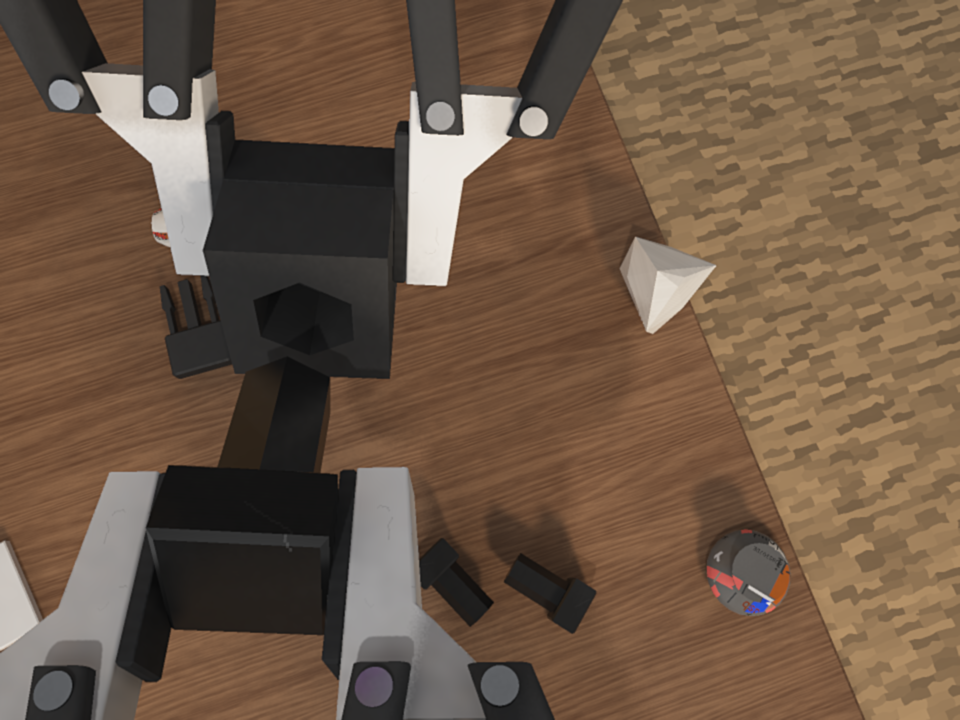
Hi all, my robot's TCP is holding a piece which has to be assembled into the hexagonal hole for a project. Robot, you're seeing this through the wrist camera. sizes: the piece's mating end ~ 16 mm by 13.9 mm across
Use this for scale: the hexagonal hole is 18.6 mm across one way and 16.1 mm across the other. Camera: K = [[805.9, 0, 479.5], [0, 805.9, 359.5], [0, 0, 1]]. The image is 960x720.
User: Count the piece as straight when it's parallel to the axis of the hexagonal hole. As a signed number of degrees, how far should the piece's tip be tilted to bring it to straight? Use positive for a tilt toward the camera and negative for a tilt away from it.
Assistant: +10.5°

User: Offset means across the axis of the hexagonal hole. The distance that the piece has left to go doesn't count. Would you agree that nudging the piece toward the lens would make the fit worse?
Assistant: No

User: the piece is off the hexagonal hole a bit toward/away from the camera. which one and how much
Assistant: away, 8 mm

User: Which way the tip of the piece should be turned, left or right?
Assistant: It should be turned to the left.

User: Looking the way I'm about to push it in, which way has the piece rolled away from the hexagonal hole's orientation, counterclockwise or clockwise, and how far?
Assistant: Clockwise, 2.3°.

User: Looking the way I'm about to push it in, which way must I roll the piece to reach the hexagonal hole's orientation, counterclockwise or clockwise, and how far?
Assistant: Counterclockwise, 2.3°.

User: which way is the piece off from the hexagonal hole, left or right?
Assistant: left

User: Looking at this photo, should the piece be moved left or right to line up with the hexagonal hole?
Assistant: It should be moved right.

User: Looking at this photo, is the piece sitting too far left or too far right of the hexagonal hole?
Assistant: It's sitting too far left.
